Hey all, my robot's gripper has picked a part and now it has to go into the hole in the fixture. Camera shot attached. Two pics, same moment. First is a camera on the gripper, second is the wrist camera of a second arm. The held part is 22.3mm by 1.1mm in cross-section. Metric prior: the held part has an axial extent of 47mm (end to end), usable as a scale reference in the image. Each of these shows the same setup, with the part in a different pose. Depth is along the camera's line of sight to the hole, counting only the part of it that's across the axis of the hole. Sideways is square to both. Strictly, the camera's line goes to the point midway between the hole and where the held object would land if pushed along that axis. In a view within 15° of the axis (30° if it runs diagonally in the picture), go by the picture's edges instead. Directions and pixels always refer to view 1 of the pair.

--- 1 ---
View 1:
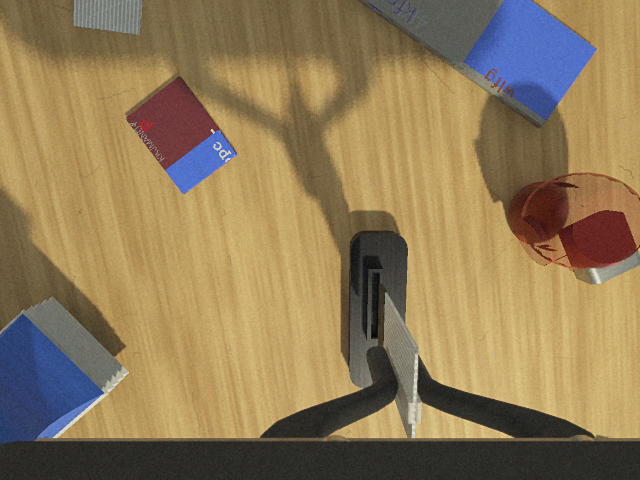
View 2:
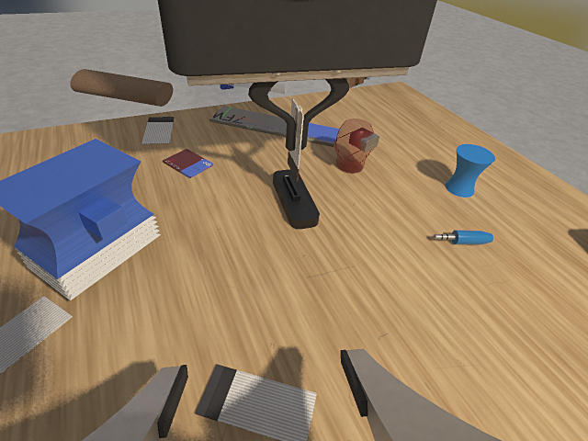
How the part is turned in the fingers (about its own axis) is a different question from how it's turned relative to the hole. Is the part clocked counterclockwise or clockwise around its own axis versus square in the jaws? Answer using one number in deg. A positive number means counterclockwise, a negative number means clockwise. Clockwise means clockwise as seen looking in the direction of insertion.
0

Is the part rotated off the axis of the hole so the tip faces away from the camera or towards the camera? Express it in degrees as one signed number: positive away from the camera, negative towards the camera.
0
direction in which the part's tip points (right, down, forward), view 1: [0.00, -0.16, 0.99]

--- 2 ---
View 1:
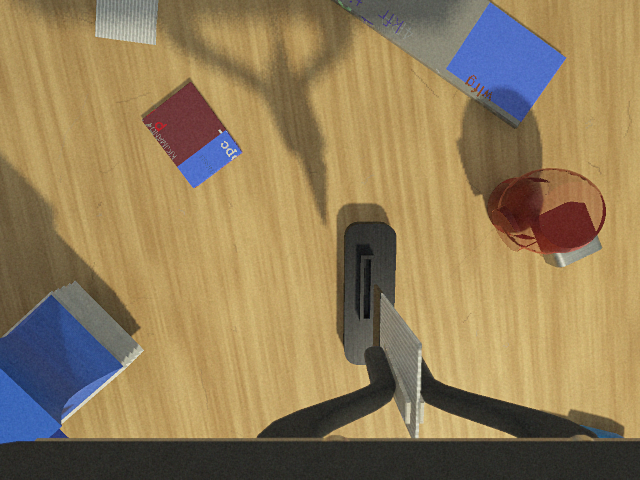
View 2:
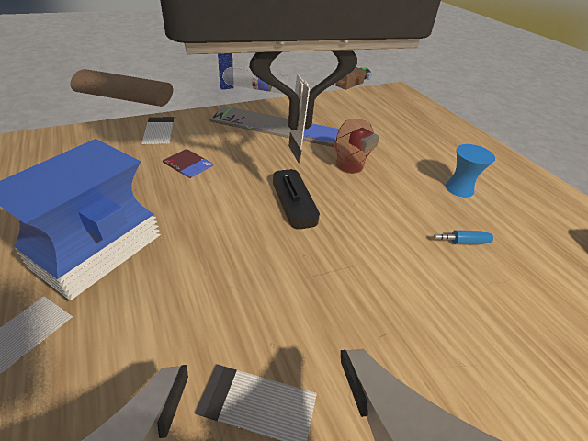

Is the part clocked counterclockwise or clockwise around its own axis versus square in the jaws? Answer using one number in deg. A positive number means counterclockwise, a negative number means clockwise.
0

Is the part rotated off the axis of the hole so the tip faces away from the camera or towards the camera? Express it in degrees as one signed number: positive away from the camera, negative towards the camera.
0
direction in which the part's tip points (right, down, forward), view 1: [-0.05, -0.14, 0.99]

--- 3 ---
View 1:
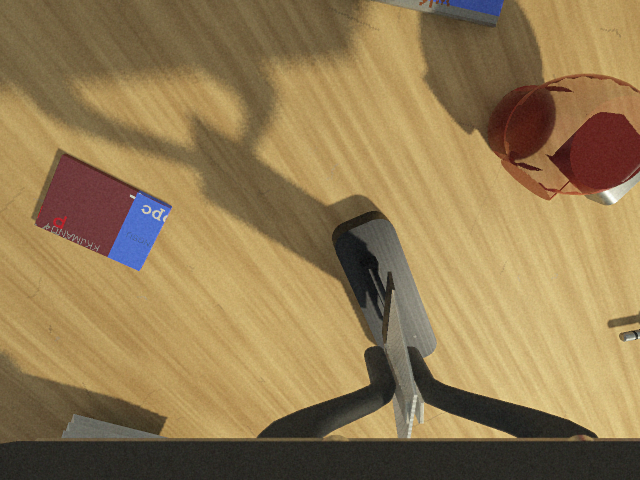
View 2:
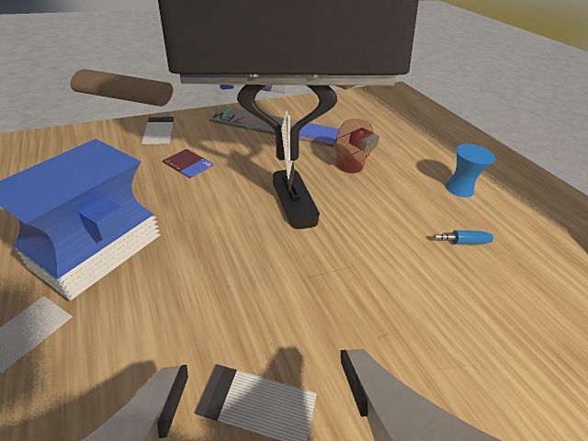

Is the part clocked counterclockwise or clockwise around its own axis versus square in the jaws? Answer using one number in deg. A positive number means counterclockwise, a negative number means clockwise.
-1
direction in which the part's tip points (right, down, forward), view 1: [0.05, -0.43, 0.90]

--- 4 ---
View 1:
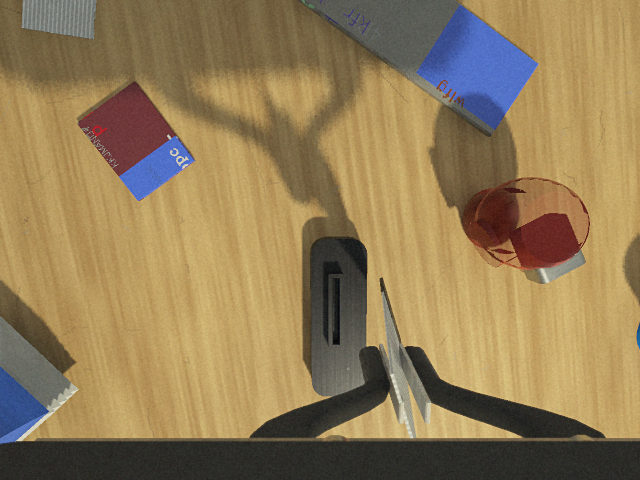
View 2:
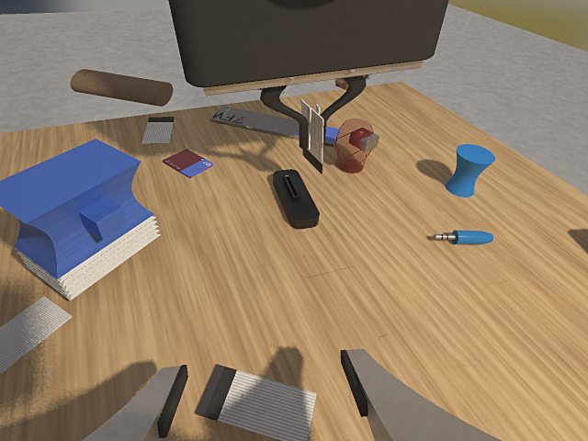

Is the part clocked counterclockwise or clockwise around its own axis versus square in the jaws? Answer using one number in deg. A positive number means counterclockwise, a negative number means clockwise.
18

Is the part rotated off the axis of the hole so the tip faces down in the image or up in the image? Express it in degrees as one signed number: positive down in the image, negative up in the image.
-11
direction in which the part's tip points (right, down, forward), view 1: [0.10, -0.31, 0.95]

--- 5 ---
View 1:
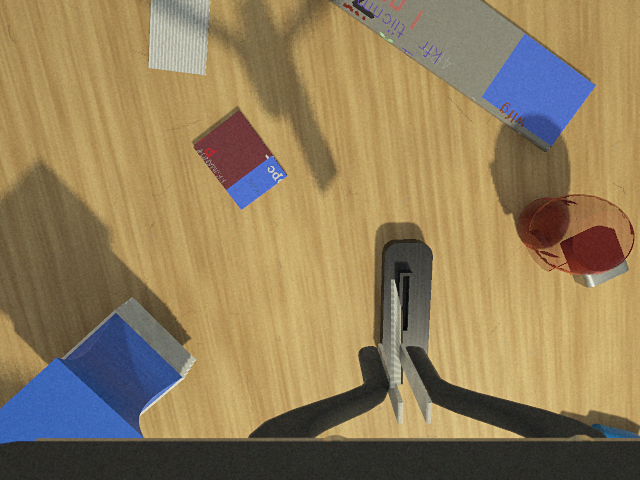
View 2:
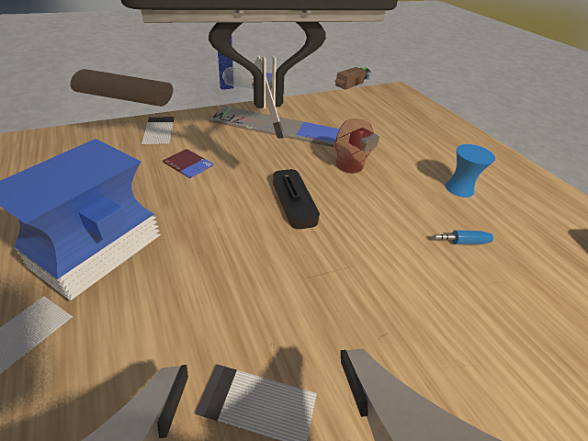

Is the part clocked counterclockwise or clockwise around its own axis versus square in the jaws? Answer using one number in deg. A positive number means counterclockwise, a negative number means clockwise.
-4

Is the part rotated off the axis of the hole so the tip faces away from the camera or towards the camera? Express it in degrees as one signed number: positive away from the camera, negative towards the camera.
33
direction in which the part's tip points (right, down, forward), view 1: [0.23, 0.31, 0.92]

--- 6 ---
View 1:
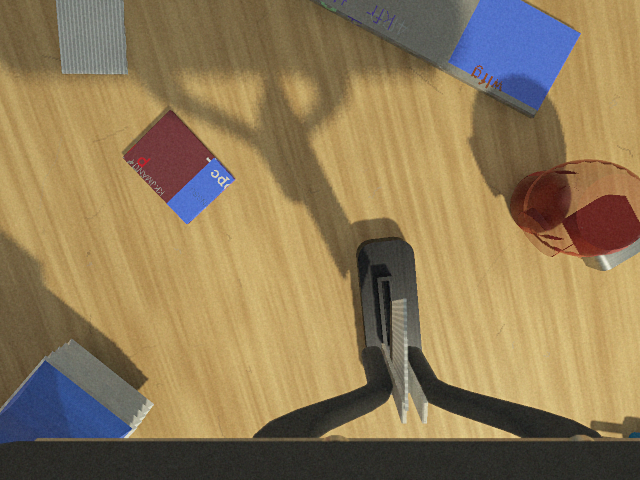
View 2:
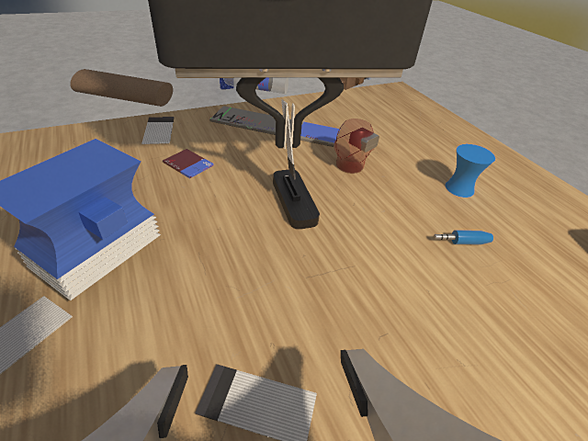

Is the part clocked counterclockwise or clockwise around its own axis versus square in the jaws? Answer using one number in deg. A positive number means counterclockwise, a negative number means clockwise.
-1

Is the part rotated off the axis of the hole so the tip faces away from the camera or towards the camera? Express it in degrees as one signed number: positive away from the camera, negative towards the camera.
20
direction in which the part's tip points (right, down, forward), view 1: [0.11, 0.16, 0.98]
